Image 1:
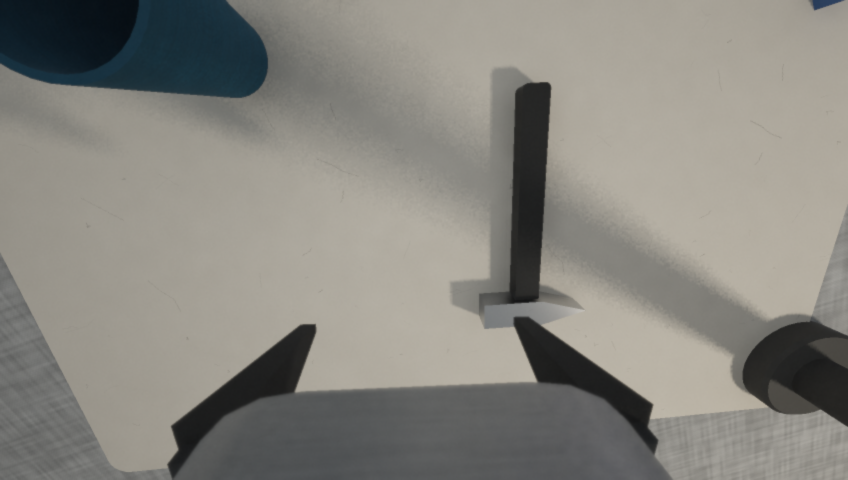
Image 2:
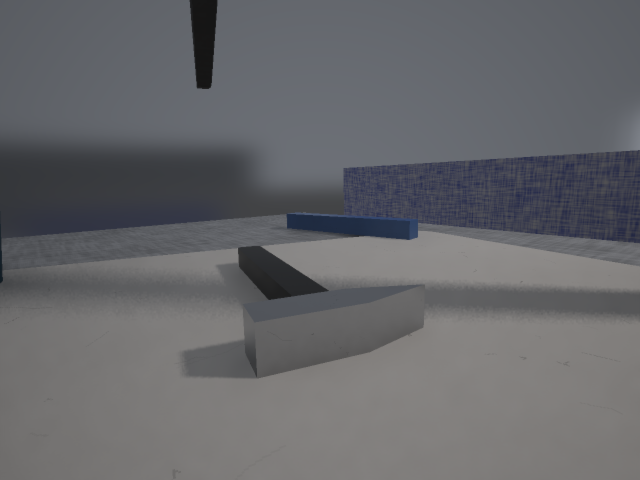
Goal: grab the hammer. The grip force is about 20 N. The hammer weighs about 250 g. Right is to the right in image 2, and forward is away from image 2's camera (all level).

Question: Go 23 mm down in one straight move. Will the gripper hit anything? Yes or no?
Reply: No
